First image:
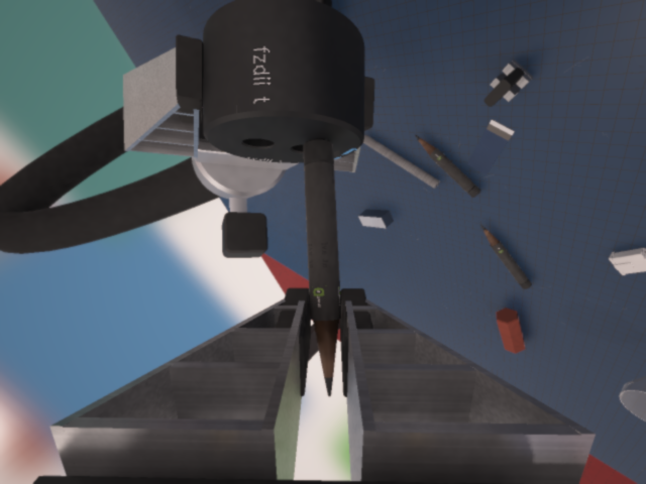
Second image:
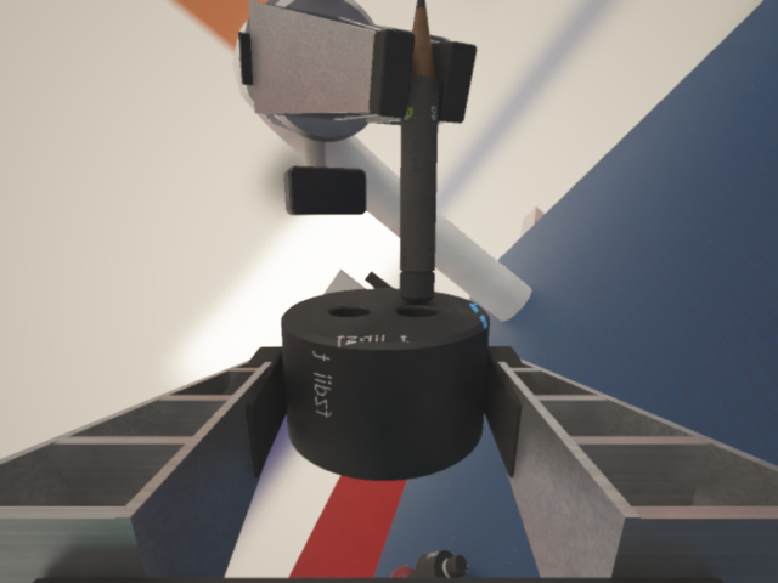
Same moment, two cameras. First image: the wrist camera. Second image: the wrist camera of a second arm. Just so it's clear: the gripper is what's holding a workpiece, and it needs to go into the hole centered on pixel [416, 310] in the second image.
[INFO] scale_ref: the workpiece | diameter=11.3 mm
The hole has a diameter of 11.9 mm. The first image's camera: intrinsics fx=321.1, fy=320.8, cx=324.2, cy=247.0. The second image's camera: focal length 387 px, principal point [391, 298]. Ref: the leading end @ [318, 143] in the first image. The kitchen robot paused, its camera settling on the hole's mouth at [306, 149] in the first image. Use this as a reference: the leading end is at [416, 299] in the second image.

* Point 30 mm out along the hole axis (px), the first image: [305, 222]
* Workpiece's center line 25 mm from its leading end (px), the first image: [320, 208]
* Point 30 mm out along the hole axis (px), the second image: [418, 204]
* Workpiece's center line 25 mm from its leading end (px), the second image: [417, 219]
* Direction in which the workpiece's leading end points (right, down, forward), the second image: [-0.01, 0.99, 0.12]
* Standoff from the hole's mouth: 1 mm
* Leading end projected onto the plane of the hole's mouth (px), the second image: [416, 301]
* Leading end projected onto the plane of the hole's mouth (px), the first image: [318, 141]

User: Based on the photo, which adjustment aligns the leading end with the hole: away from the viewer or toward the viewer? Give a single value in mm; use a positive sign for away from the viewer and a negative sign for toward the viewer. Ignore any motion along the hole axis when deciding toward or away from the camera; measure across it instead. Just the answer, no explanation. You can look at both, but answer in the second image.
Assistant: -12

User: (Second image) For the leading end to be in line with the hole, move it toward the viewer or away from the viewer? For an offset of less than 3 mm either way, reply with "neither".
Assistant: Toward

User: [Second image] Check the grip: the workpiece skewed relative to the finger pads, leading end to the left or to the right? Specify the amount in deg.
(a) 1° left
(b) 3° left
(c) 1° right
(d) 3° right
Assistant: b

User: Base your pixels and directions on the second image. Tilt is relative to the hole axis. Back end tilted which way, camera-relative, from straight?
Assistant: Away from the camera.

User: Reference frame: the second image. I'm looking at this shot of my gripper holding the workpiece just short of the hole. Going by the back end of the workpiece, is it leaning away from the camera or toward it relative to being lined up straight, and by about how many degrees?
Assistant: Away from the camera, 7°

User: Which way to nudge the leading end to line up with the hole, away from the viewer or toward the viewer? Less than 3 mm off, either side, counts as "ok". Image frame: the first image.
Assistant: Away

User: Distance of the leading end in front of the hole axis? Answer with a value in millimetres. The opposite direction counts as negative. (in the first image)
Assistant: 11
